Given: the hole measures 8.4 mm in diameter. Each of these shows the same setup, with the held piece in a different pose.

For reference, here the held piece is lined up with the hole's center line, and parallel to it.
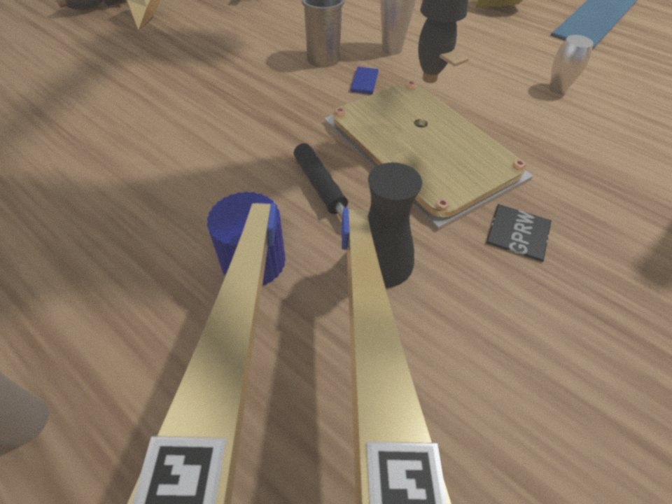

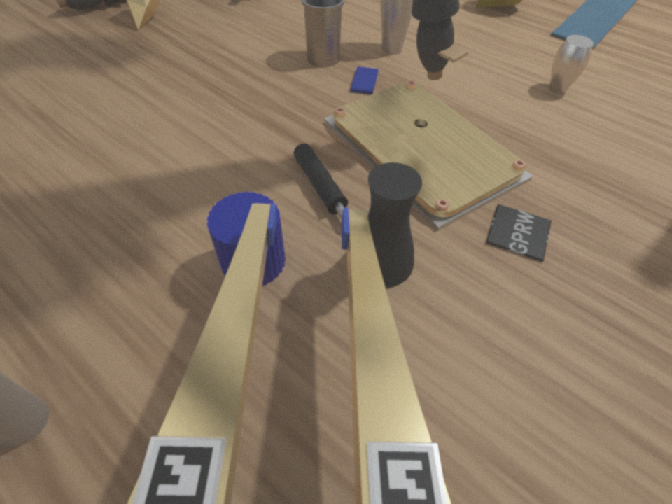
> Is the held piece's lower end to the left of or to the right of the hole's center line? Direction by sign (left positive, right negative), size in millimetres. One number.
-2

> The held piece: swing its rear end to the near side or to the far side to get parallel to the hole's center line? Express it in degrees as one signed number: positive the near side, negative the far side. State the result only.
-4
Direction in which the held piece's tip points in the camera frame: [0.18, 0.58, 0.80]
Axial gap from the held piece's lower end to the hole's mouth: 30 mm

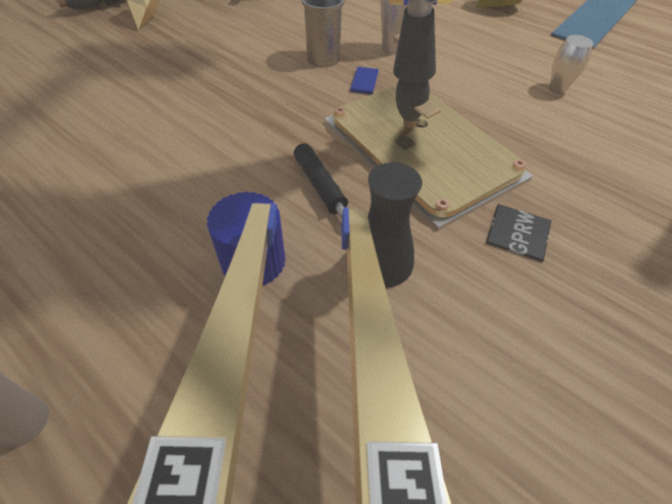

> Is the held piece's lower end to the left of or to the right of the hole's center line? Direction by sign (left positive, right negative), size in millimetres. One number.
+6

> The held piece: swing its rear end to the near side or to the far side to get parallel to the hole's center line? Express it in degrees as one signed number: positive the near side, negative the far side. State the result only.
-5

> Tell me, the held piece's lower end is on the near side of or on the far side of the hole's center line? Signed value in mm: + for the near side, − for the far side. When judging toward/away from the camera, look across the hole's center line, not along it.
+3
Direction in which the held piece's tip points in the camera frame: [0.08, 0.55, 0.83]
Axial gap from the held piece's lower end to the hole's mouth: 1 mm

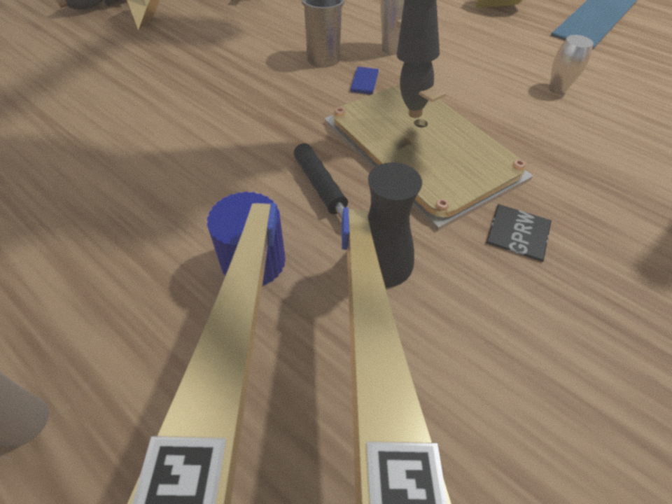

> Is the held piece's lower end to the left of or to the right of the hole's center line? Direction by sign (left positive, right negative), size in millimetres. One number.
+4

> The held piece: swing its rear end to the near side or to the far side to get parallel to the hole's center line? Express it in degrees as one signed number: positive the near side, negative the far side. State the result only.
+3

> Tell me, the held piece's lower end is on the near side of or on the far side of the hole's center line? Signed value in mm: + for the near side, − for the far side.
+1
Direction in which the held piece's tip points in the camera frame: [0.10, 0.67, 0.74]
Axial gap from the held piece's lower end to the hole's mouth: 6 mm

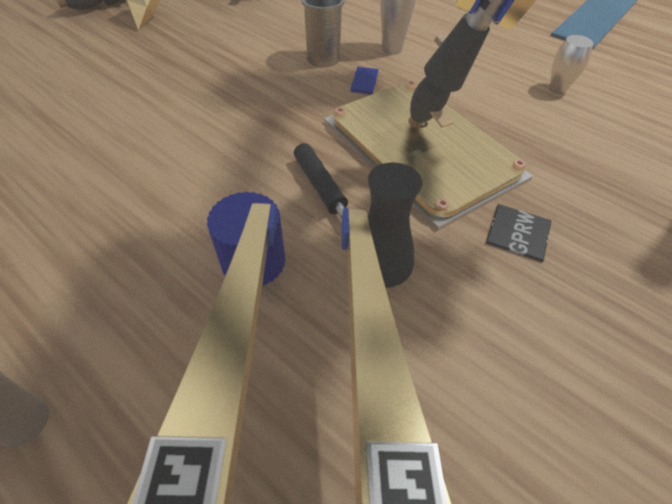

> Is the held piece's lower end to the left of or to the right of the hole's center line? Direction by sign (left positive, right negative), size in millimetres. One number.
+4

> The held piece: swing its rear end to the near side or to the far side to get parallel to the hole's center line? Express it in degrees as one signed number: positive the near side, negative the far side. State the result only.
-6

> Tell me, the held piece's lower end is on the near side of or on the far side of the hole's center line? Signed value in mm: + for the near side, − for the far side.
+3
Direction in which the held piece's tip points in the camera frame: [-0.28, 0.44, 0.85]
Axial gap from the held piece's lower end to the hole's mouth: 2 mm
